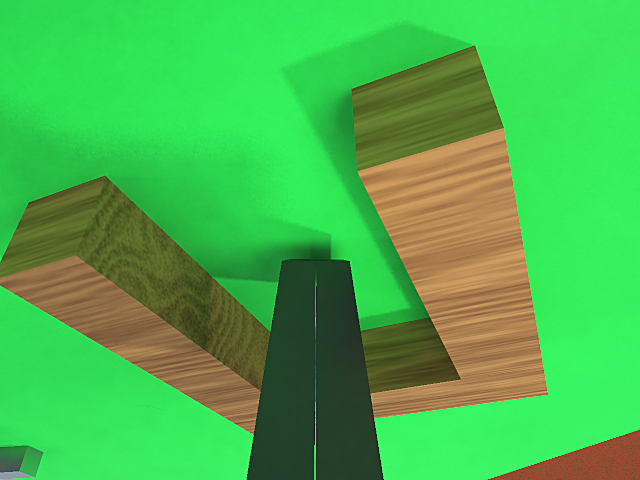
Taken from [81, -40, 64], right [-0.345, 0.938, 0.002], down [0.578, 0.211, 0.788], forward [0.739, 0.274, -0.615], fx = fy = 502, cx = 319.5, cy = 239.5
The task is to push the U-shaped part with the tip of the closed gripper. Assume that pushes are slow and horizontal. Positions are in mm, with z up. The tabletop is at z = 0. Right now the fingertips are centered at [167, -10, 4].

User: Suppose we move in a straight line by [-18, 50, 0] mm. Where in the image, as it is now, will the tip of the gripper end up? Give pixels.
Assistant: [560, 280]

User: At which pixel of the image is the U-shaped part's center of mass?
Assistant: [336, 326]

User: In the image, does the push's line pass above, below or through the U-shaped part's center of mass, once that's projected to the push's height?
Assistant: Above it

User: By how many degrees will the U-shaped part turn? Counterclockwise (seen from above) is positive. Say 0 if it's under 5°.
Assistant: -23
